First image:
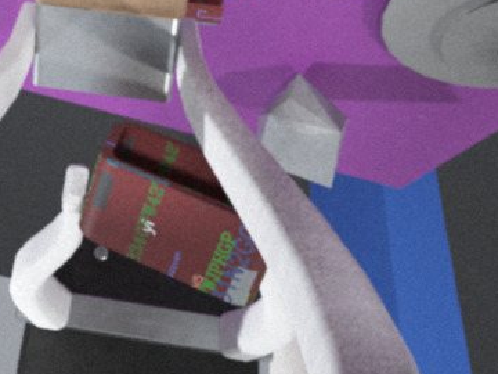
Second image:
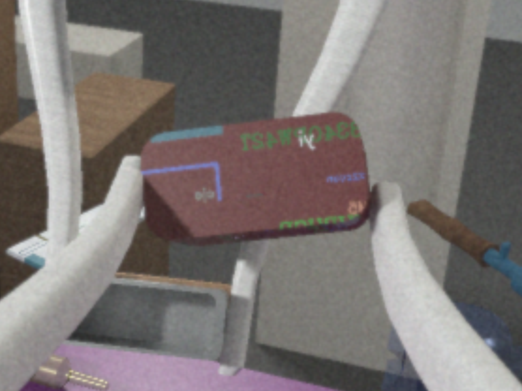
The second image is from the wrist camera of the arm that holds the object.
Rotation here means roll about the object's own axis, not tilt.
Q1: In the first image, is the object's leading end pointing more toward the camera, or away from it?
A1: toward
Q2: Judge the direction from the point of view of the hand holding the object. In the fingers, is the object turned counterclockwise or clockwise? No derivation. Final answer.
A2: counterclockwise
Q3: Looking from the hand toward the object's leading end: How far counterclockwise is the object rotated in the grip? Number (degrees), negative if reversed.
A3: 11
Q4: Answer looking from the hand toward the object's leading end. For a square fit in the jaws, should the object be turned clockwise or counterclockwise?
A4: clockwise
